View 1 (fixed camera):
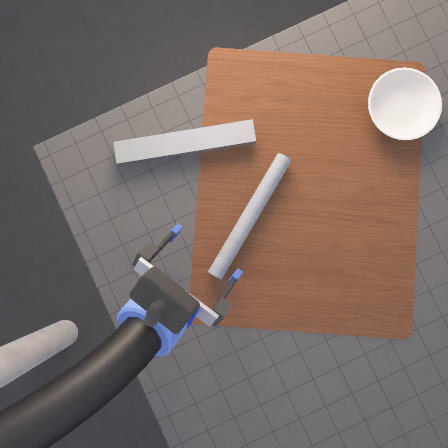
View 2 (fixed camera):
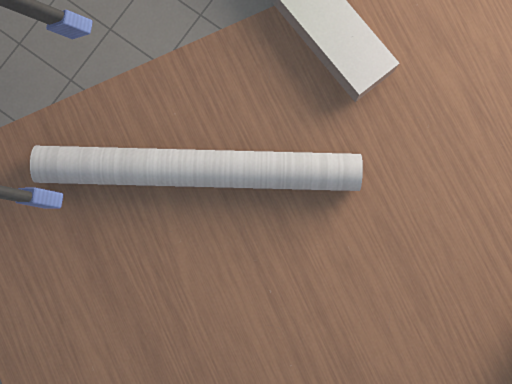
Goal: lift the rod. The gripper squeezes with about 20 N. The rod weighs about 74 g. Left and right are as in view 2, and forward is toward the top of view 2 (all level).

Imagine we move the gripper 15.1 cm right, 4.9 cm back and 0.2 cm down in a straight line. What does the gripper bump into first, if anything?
Nothing
